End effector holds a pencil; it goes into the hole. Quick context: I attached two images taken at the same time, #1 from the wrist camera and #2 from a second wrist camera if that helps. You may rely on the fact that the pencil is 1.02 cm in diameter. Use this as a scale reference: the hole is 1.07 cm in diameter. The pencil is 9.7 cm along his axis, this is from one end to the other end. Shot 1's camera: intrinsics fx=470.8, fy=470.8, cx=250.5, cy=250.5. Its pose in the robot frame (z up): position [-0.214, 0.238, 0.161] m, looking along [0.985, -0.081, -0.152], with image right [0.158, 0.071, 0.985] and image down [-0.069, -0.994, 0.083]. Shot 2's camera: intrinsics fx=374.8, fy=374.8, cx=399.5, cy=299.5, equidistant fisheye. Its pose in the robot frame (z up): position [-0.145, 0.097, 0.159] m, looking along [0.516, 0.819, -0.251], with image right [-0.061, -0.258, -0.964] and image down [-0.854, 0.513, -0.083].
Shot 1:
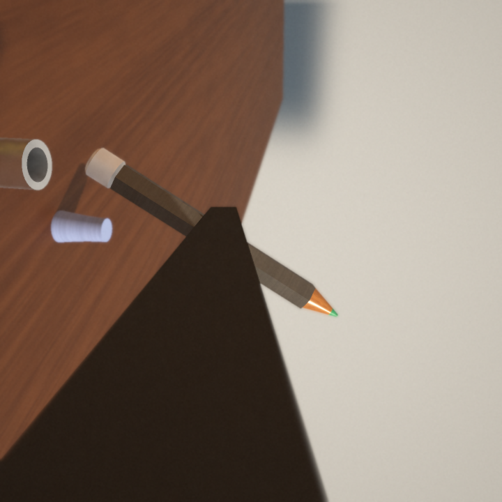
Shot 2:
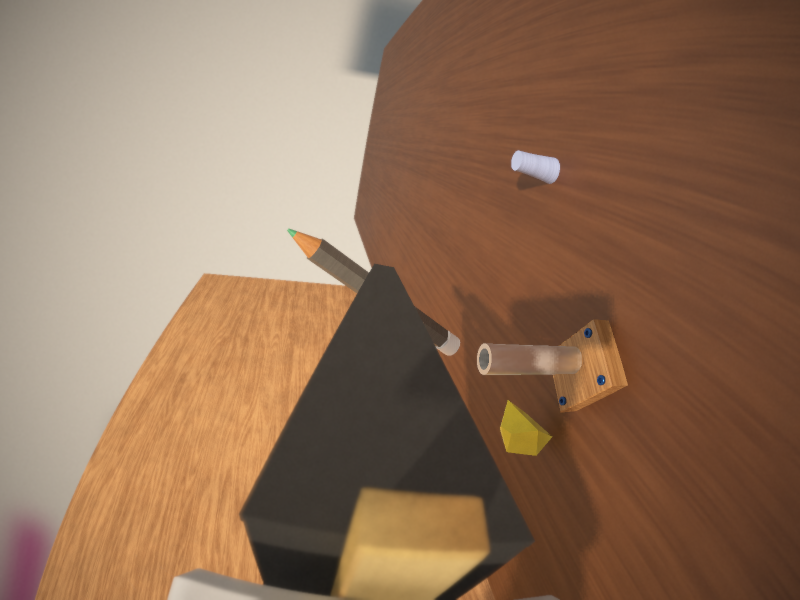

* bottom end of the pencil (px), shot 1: [92, 159]
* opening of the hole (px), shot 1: [37, 164]
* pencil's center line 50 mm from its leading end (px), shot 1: [224, 243]
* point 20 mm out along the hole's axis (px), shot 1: [98, 168]
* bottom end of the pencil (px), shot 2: [453, 347]
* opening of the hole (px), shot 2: [484, 359]
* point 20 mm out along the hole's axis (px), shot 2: [446, 357]
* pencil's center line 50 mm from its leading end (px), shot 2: [378, 294]
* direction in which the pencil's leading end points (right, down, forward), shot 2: [0.70, 0.51, 0.49]
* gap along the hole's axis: 14.2 mm
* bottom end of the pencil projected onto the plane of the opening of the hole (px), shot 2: [478, 348]
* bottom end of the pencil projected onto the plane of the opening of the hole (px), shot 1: [51, 157]
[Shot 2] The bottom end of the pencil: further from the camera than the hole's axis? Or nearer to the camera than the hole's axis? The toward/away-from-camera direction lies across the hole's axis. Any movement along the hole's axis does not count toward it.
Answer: further
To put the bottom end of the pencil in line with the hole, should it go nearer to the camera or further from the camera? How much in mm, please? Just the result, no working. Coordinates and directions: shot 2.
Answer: nearer, 5.9 mm
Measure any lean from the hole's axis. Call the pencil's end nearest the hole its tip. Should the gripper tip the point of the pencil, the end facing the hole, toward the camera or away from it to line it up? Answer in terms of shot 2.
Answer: Toward the camera
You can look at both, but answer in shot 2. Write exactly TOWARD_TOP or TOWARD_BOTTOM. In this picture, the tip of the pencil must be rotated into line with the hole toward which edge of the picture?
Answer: TOWARD_TOP
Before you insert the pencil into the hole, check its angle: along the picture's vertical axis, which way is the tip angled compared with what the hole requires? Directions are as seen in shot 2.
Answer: Down
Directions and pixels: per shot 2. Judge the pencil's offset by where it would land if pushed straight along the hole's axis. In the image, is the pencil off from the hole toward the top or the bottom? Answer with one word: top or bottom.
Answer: top
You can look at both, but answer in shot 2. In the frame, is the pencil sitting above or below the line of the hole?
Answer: Above
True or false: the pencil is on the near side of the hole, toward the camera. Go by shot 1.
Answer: False
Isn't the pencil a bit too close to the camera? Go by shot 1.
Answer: No
